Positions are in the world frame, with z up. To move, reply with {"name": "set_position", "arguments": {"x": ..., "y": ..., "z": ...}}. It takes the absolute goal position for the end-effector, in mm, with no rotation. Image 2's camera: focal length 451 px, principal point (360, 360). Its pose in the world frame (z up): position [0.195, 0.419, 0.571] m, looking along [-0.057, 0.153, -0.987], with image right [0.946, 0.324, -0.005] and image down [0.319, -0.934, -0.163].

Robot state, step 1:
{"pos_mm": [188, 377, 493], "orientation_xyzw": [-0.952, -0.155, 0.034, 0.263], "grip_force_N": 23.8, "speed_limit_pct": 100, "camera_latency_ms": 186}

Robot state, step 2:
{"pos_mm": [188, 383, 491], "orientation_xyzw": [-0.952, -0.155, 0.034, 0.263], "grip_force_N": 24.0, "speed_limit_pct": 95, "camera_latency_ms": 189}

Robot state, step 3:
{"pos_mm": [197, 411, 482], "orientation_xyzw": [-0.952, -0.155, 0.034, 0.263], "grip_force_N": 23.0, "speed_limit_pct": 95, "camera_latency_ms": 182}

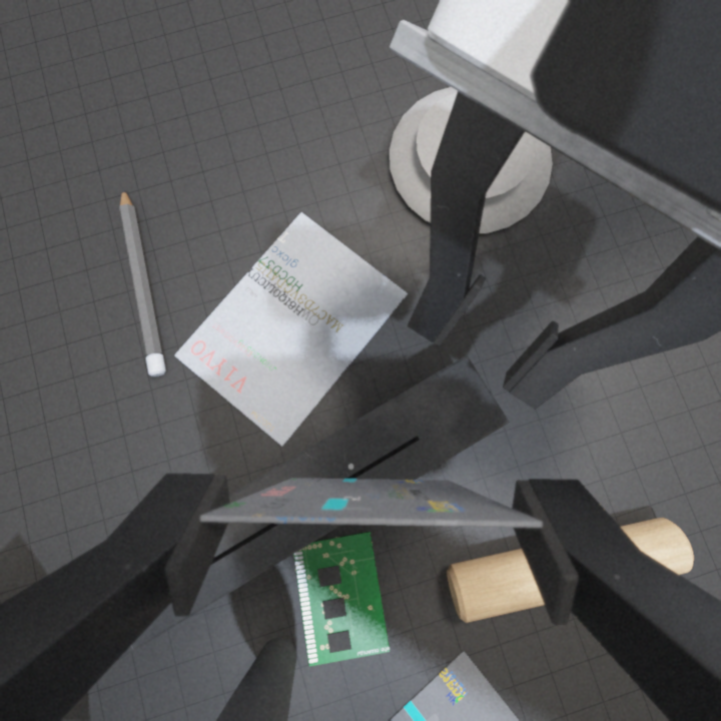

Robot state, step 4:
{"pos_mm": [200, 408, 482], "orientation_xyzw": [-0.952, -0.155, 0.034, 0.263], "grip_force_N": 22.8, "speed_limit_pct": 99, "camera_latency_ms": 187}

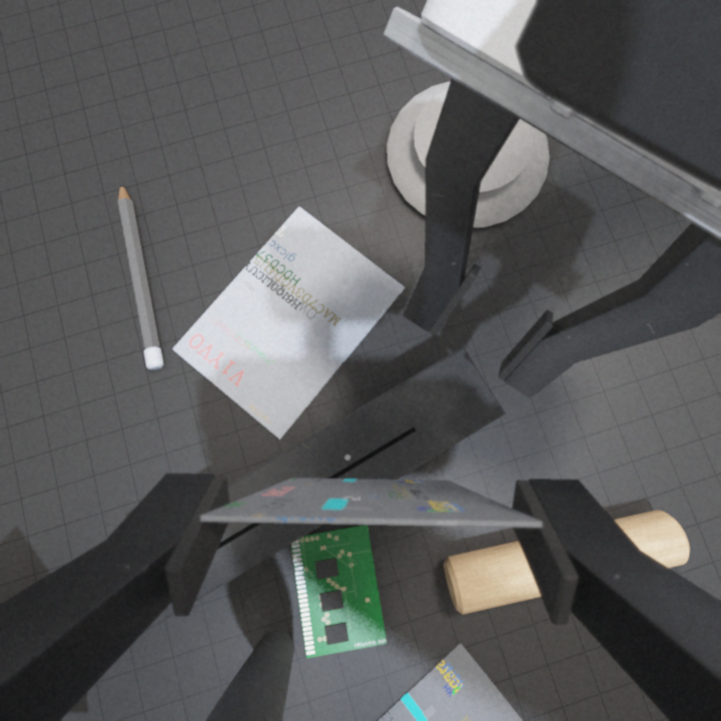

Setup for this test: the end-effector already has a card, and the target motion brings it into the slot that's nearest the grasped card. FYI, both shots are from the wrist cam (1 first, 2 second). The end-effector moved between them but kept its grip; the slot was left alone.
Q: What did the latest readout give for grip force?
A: 22.8 N

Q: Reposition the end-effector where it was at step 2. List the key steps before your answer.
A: Now at [200, 408, 482]
Move by [-12, -25, 9]
x: 200 - 12 = 188
y: 408 - 25 = 383
z: 482 + 9 = 491
Answer: {"name": "set_position", "arguments": {"x": 188, "y": 383, "z": 491}}
